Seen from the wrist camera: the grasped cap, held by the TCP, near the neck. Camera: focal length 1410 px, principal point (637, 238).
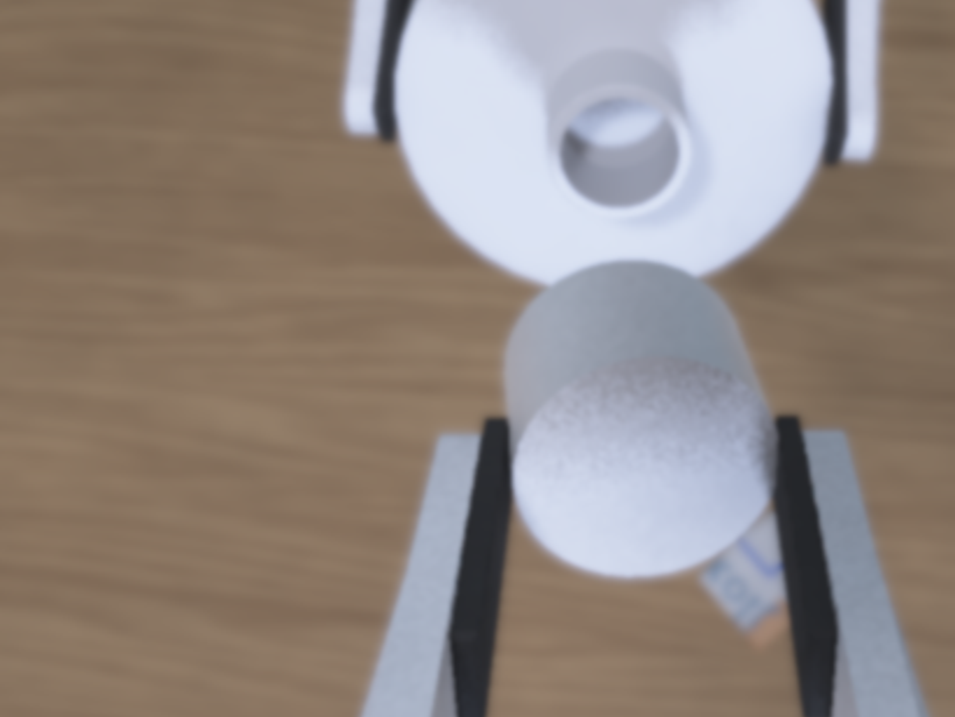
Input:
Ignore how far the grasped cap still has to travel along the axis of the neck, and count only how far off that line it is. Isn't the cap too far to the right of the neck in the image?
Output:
No
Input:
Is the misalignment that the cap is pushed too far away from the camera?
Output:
Yes
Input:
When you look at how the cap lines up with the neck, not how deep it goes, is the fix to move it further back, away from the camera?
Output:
No
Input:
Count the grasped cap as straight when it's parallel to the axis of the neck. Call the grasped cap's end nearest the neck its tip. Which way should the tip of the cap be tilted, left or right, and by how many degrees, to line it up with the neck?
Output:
Right, 5 degrees
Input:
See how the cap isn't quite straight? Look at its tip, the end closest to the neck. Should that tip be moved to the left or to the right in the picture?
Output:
Right
